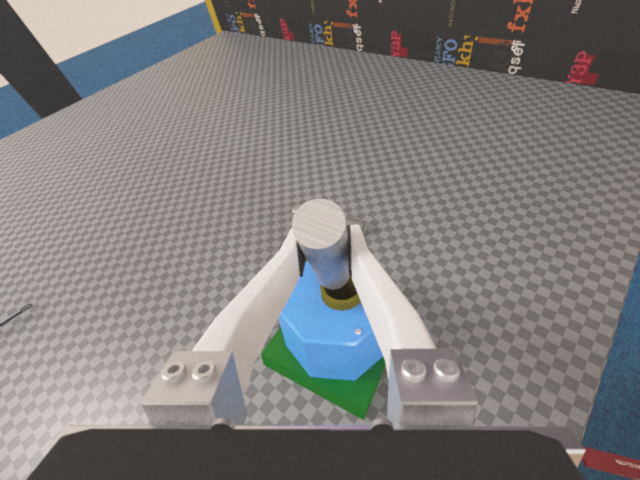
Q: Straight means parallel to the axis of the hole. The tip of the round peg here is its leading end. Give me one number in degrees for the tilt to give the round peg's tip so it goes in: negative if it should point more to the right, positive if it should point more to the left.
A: +2.6°
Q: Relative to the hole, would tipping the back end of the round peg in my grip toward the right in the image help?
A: Yes
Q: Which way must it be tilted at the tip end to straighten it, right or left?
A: left
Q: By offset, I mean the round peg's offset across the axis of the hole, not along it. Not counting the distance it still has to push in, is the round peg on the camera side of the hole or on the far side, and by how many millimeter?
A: On the far side, 5.2 mm.
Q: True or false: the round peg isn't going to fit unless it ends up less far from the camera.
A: True
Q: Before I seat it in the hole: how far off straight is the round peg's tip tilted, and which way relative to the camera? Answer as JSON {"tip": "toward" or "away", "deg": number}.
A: {"tip": "away", "deg": 28.1}
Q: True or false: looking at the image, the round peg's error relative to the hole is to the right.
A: False
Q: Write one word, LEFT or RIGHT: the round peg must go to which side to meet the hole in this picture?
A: RIGHT
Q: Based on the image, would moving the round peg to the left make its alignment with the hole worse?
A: Yes
